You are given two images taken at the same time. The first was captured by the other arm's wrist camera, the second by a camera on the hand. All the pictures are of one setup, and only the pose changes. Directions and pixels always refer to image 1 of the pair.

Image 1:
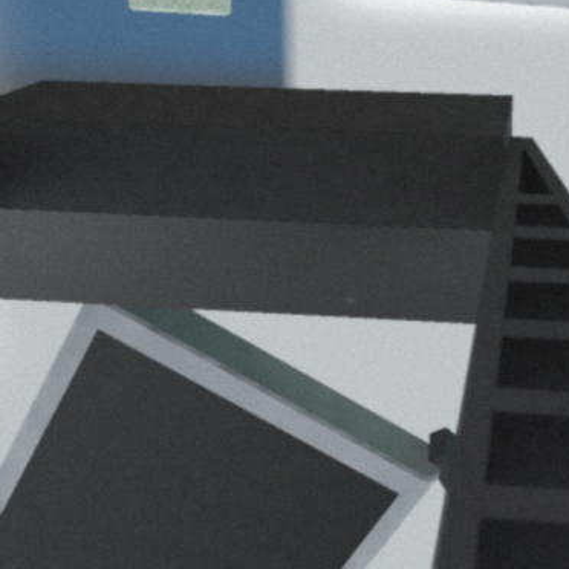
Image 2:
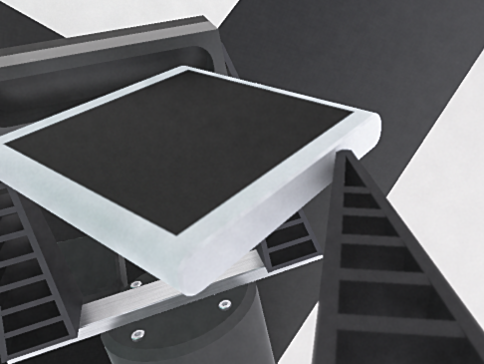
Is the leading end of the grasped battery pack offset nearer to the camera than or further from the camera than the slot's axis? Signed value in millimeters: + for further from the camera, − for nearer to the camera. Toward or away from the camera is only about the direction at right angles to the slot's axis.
-2.8

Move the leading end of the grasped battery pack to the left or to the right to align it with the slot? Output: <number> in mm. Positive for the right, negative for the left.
0.5

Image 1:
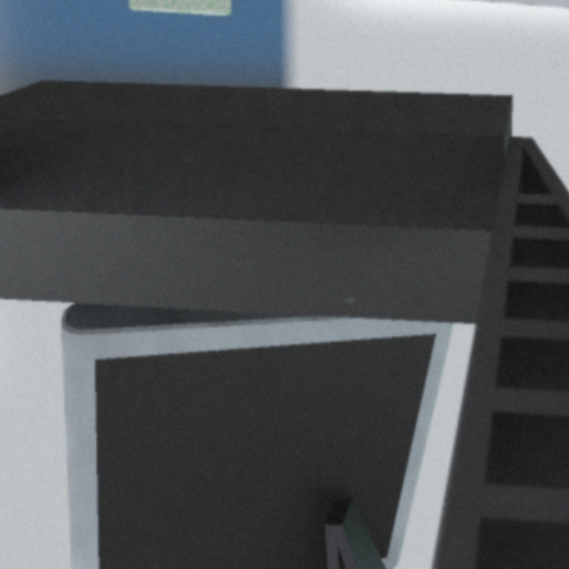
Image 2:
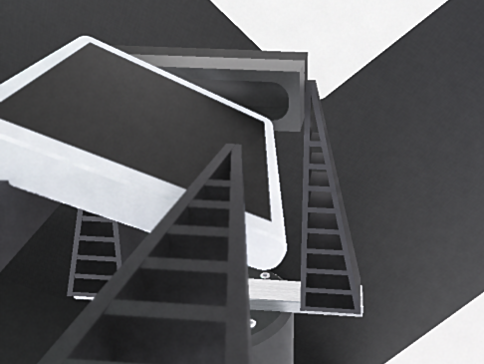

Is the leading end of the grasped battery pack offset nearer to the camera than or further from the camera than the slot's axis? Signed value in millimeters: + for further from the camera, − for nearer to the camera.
4.0

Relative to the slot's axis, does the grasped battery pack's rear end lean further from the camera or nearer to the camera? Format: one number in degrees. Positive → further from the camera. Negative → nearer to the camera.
5

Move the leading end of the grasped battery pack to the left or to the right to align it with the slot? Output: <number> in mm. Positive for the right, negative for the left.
-1.6
